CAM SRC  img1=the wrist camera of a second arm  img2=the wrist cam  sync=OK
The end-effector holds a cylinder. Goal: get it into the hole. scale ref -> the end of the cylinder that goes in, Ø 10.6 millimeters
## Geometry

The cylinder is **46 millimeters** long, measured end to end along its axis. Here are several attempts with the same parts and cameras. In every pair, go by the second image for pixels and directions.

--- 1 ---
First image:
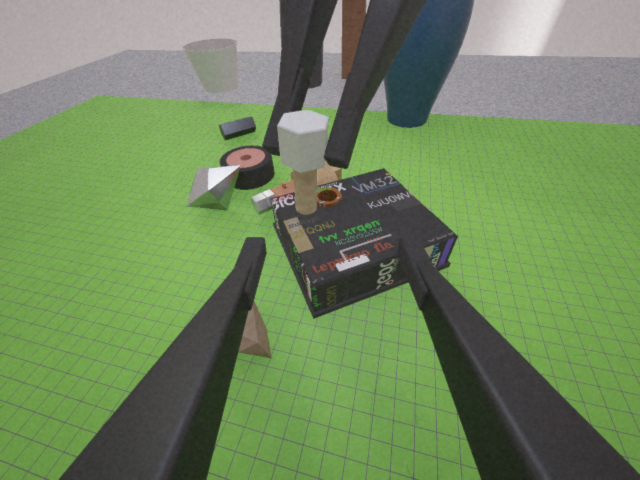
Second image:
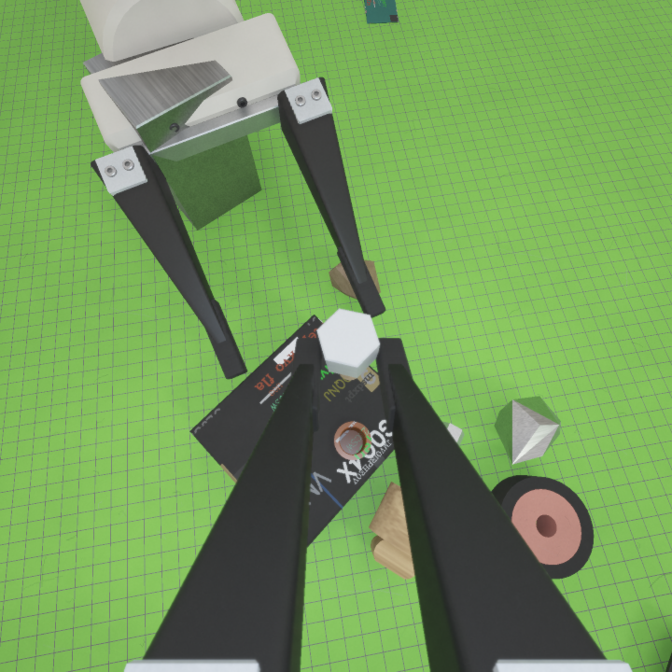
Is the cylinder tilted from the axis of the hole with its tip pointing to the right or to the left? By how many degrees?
3° right

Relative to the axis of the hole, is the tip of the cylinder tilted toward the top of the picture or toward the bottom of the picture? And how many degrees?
0°

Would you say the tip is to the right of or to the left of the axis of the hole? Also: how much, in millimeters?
1.4 mm left
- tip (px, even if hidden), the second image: (350, 369)
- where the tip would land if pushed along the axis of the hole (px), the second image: (348, 375)
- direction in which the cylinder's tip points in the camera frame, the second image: [0.06, 0.31, 0.95]
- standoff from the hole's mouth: 12.3 mm

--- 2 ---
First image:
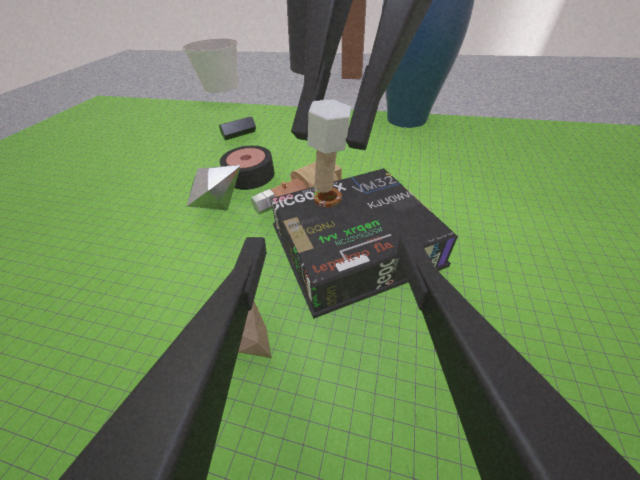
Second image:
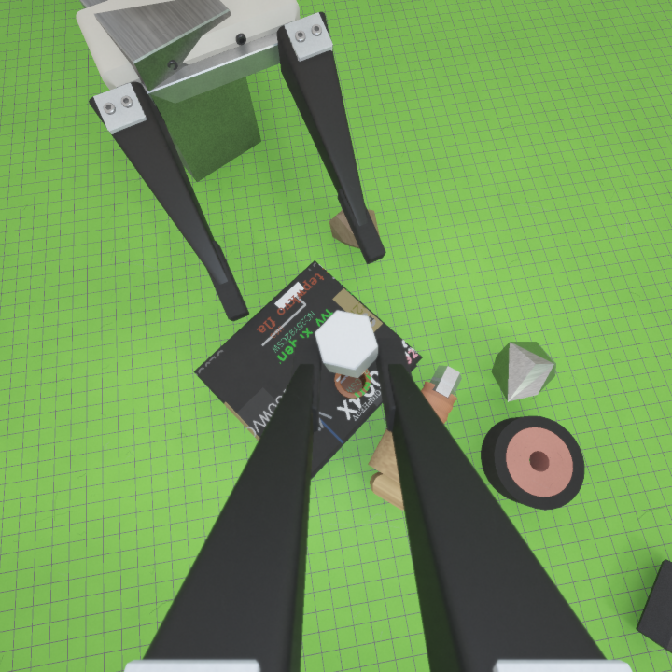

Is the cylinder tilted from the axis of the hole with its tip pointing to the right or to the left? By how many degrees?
7° right

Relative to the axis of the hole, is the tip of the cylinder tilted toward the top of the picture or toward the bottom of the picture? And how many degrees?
0°

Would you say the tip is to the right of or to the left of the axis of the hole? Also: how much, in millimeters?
0.4 mm right
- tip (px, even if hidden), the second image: (354, 366)
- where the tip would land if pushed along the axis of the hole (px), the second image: (353, 369)
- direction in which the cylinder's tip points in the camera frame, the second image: [0.12, 0.26, 0.96]
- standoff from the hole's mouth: 8.2 mm

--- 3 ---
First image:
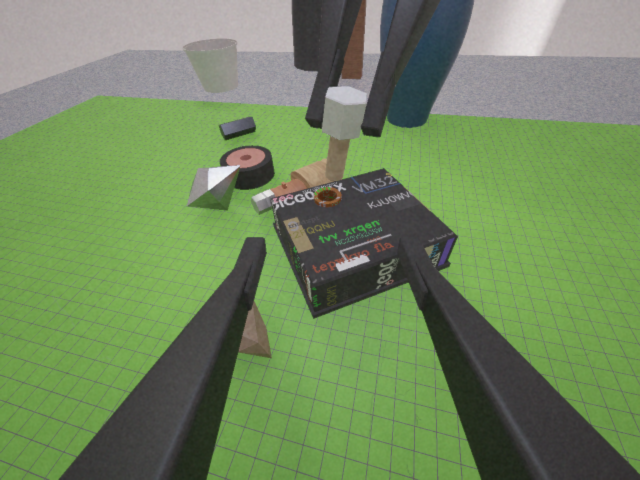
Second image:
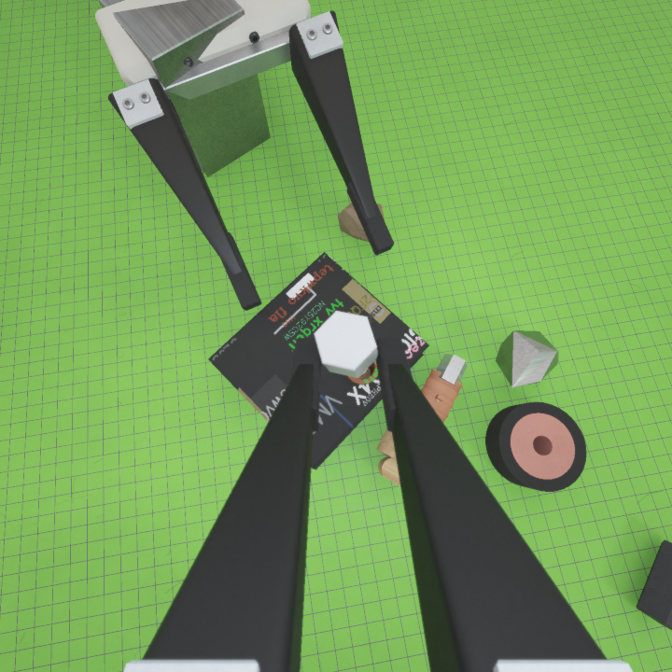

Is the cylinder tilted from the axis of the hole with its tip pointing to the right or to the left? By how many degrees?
8° right

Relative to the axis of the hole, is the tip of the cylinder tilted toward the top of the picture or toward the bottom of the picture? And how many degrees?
1° up

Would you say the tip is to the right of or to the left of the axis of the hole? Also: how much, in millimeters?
3.6 mm left
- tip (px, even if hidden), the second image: (356, 365)
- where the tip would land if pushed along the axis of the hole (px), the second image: (355, 370)
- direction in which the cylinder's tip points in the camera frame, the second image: [0.15, 0.25, 0.96]
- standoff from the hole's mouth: 12.5 mm

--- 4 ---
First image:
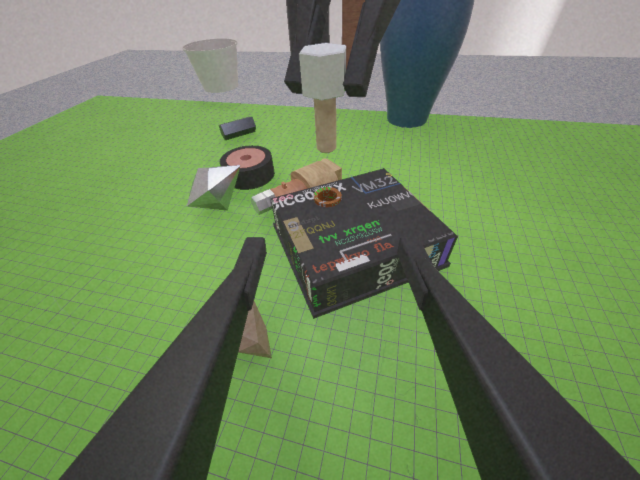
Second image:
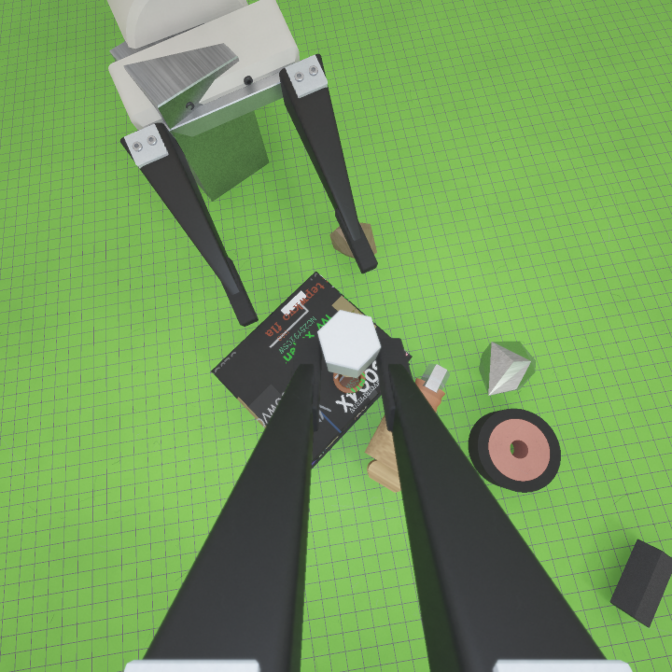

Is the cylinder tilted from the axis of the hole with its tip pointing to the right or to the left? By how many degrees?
1° left

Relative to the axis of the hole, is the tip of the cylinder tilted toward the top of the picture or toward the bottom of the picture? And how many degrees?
0°

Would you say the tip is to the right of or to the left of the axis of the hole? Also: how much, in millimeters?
0.3 mm left
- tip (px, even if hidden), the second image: (348, 365)
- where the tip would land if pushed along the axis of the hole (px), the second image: (348, 376)
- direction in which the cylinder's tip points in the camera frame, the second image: [0.04, 0.26, 0.97]
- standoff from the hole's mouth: 29.9 mm

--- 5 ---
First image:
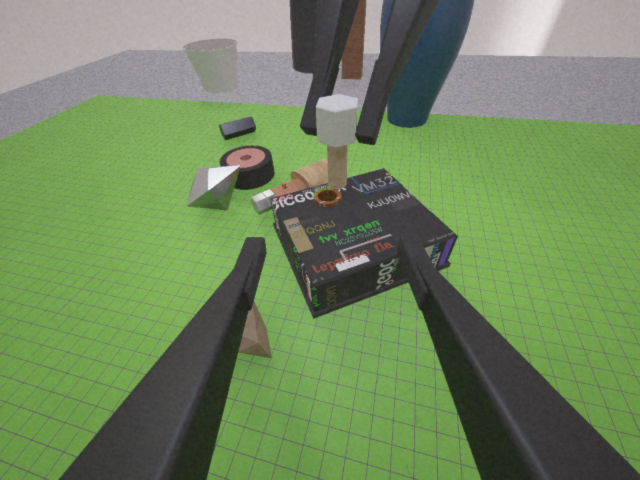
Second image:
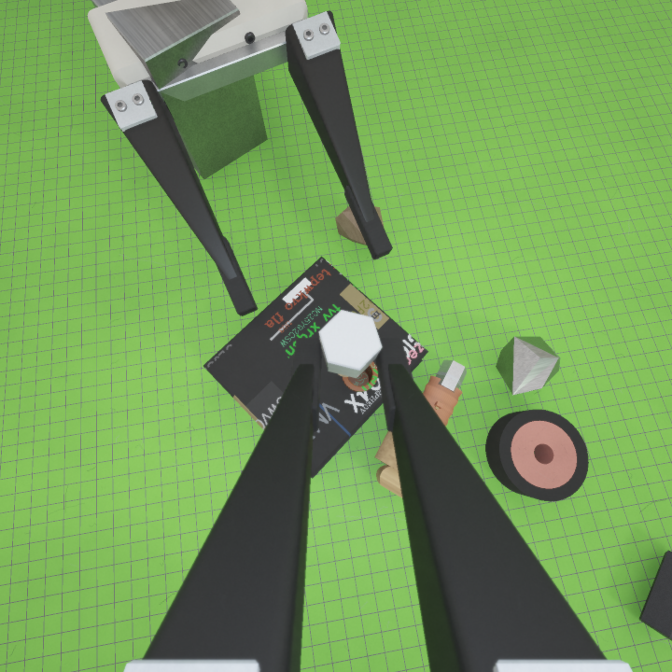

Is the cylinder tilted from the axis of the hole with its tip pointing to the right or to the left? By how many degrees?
0°

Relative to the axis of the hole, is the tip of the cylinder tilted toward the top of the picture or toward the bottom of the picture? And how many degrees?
0°

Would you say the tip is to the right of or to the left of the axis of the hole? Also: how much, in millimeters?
7.1 mm left
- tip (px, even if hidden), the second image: (345, 365)
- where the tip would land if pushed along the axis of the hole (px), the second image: (345, 369)
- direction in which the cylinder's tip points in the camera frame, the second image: [0.00, 0.26, 0.97]
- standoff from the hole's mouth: 9.7 mm

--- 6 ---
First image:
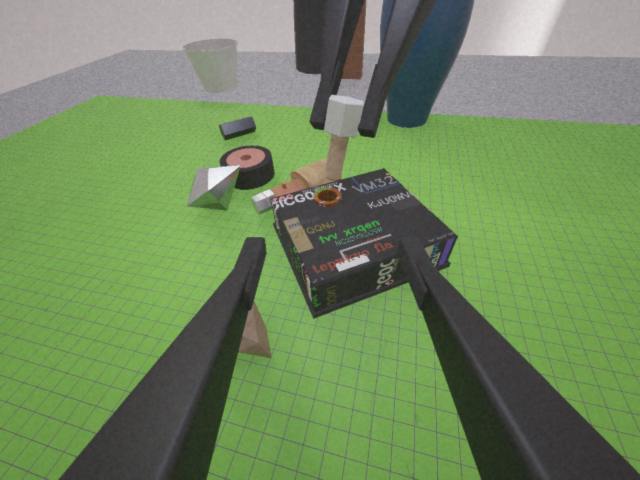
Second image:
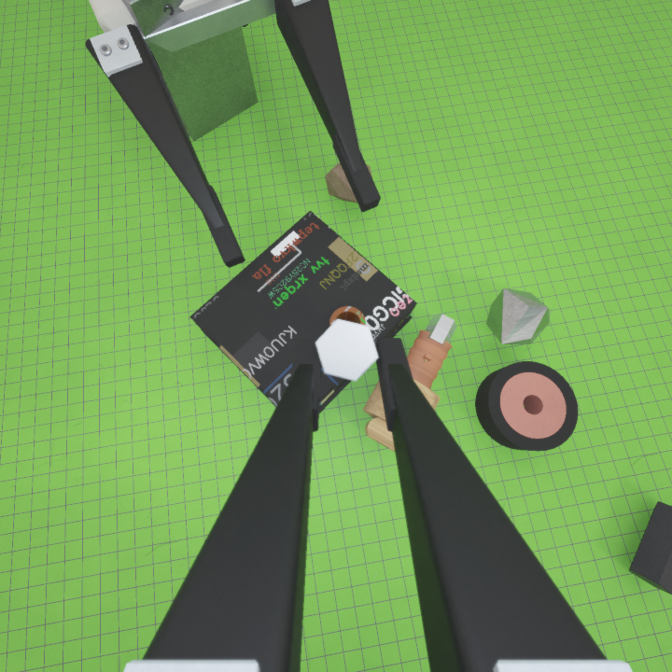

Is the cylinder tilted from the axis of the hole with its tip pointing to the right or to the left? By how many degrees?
4° right

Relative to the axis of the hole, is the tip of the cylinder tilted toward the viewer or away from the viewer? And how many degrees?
14° away

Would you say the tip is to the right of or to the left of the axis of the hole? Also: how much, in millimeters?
4.9 mm right
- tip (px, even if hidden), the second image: (353, 350)
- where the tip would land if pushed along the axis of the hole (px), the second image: (353, 352)
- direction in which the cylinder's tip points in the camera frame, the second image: [0.11, 0.03, 0.99]
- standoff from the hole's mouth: 3.1 mm
